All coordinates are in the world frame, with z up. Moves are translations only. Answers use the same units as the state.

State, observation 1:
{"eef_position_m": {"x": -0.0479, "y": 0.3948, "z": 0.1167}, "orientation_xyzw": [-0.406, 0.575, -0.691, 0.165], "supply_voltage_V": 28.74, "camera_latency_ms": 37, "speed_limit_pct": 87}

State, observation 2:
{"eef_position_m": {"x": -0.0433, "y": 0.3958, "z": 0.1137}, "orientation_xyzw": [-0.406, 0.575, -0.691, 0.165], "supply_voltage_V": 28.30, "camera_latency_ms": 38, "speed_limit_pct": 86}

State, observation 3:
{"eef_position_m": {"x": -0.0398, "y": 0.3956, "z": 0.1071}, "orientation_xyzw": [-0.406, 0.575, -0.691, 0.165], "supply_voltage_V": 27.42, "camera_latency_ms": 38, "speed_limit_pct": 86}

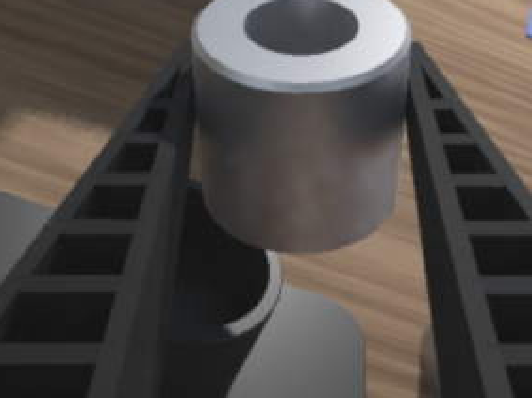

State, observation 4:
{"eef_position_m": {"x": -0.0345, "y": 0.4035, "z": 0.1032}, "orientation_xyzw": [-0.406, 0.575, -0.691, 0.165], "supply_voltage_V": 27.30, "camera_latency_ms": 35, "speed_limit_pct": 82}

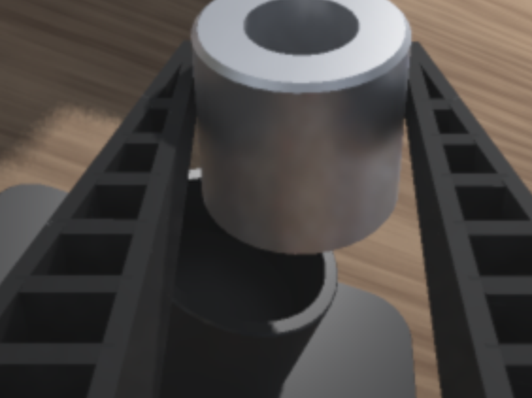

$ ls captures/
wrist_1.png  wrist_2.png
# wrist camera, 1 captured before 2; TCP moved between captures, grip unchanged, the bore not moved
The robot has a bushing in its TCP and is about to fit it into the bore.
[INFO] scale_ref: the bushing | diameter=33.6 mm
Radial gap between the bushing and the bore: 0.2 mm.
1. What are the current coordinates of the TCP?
{"x": -0.0345, "y": 0.4035, "z": 0.1032}

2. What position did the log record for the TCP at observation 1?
{"x": -0.0479, "y": 0.3948, "z": 0.1167}

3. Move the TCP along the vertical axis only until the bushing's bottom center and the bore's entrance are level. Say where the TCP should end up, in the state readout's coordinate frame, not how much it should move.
{"x": -0.0345, "y": 0.4035, "z": 0.0859}
